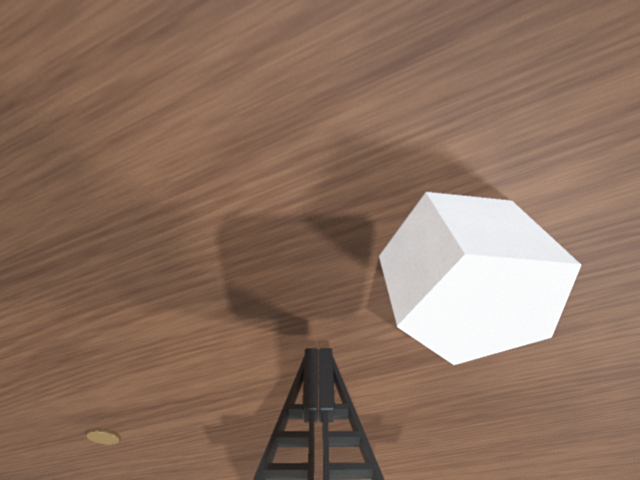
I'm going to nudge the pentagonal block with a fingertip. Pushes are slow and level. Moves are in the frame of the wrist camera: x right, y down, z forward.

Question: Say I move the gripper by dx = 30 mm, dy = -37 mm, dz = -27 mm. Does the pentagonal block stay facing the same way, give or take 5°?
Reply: No
